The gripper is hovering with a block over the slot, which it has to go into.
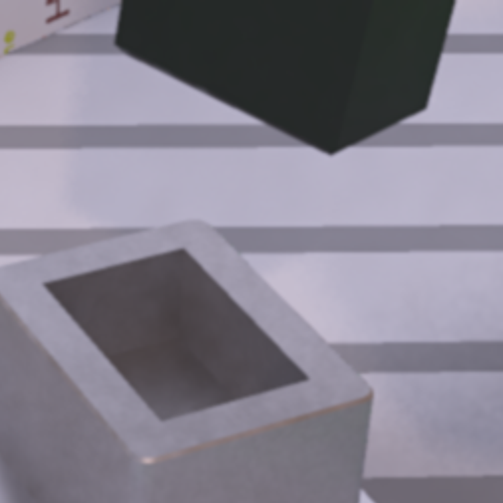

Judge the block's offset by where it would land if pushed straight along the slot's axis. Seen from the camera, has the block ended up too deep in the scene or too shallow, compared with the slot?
Too deep
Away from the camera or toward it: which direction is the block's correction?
Toward the camera.
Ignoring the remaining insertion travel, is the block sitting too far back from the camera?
Yes.
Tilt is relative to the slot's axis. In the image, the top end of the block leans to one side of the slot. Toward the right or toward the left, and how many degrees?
Toward the right, 7.4°
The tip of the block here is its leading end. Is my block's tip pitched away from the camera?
No.
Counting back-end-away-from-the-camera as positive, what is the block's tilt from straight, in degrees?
3.7 degrees
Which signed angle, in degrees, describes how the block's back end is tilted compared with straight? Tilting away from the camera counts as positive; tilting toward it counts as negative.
+3.7°
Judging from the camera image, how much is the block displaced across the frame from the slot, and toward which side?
8 mm toward the right
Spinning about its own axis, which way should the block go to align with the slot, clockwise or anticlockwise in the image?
It should go clockwise.
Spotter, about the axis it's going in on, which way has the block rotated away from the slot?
Counterclockwise
